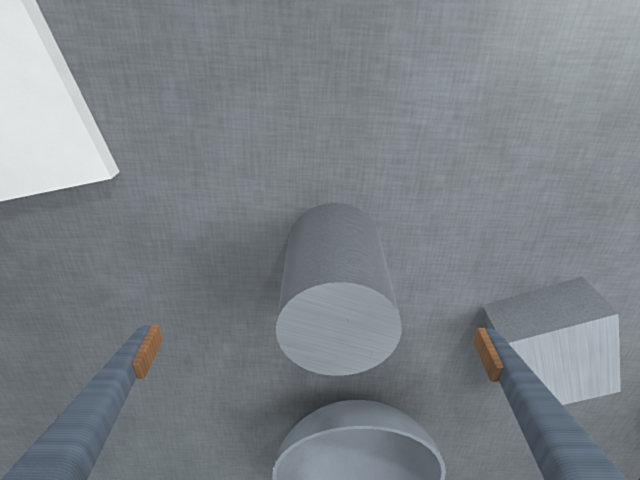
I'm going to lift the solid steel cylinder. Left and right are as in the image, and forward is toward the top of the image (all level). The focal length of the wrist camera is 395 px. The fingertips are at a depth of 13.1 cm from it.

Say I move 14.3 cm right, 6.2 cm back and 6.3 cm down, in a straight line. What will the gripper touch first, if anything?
The solid steel cylinder
